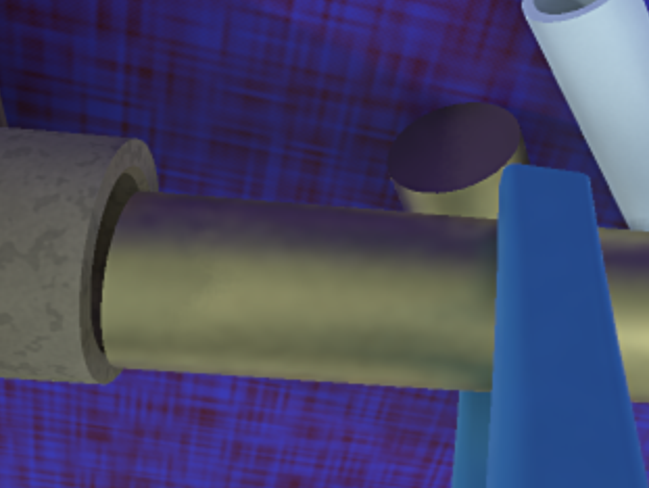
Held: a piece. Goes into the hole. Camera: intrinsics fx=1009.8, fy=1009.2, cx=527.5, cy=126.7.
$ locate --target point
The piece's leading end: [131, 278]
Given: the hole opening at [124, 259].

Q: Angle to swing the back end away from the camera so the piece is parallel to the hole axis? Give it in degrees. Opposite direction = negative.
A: 0
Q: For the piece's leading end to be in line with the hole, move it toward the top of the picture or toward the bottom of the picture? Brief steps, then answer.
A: Tip at [131, 278], hole at [124, 259]
Gap along the axis ≈ 2.4 mm
Pushed straight in, it lands at [112, 276]
Its miss has a component of 18.0 px toward the bottom of the picture
Scale that way ≈ 7.83 px/mm
Offset = 18.0 / 7.83 = 2.3 mm
So: up
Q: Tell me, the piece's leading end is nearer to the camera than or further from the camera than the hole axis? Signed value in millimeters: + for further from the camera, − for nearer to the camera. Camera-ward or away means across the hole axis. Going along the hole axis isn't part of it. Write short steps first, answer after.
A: Tip at [131, 278], hole at [124, 259]
Gap along the axis ≈ 2.4 mm
Pushed straight in, it lands at [112, 276]
Its miss has a component of 8.8 px nearer to the camera
Scale that way ≈ 2.33 px/mm
Offset = 8.8 / 2.33 = 3.8 mm
So: -3.8
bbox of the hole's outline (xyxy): [93, 173, 150, 347]
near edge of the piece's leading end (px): [104, 276]
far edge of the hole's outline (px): [147, 261]
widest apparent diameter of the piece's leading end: 178 px
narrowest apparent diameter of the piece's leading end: 51 px
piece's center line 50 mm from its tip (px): [520, 306]
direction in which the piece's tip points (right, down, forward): [-0.99, -0.09, -0.08]
